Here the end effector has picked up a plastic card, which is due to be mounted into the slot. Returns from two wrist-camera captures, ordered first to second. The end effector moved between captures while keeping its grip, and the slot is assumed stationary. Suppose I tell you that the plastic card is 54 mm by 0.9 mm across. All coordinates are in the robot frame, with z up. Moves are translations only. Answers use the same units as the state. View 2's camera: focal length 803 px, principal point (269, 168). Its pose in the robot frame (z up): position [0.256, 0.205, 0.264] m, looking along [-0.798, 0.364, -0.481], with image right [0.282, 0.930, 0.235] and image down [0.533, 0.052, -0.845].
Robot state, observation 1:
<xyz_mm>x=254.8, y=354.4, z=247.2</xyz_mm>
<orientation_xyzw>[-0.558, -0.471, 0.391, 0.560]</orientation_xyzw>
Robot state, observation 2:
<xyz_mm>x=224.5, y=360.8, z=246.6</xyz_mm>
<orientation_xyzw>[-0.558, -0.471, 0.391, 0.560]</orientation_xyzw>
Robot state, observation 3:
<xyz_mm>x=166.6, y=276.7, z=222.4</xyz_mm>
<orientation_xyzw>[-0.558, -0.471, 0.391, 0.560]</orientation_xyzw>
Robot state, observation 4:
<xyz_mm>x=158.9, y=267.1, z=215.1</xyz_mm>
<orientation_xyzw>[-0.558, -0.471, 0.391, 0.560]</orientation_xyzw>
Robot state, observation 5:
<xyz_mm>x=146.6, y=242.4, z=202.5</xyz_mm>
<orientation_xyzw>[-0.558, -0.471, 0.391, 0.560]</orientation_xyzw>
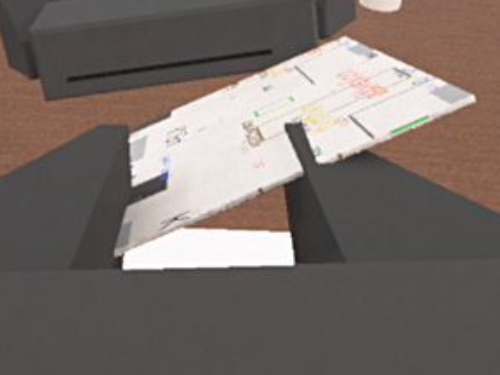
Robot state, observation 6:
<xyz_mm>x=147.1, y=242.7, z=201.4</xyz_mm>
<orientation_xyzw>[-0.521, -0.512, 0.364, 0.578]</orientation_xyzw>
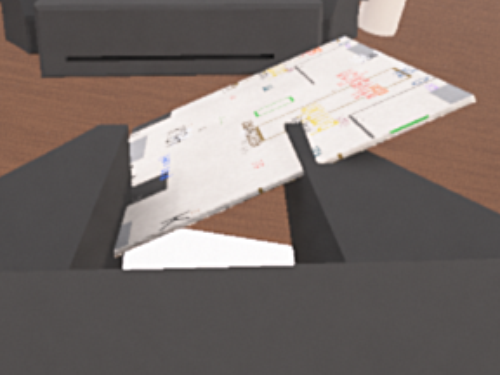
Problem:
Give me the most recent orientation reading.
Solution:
[-0.521, -0.512, 0.364, 0.578]
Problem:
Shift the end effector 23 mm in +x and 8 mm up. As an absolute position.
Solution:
x=170.1, y=242.7, z=209.4
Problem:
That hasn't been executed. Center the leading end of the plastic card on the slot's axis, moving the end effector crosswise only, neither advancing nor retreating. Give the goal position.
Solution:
x=144.0, y=227.1, z=197.2
